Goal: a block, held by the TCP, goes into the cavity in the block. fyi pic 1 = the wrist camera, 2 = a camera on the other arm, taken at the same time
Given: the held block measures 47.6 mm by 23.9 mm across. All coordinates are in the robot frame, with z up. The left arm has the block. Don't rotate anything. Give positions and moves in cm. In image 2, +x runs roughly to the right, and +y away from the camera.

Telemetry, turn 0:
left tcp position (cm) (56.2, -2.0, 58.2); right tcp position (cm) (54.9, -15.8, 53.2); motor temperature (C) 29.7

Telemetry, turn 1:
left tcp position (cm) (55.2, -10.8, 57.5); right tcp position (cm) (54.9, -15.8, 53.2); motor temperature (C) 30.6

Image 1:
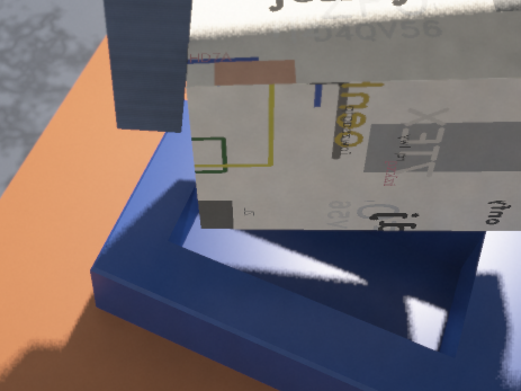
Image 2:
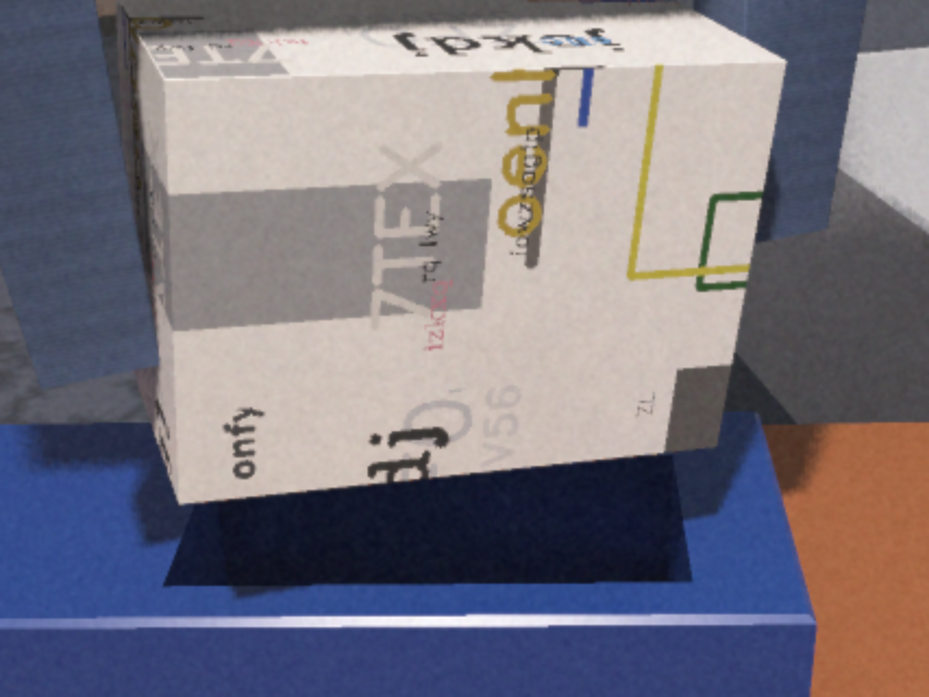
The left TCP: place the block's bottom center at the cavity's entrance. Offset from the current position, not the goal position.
(0.0, 0.5, -1.4)
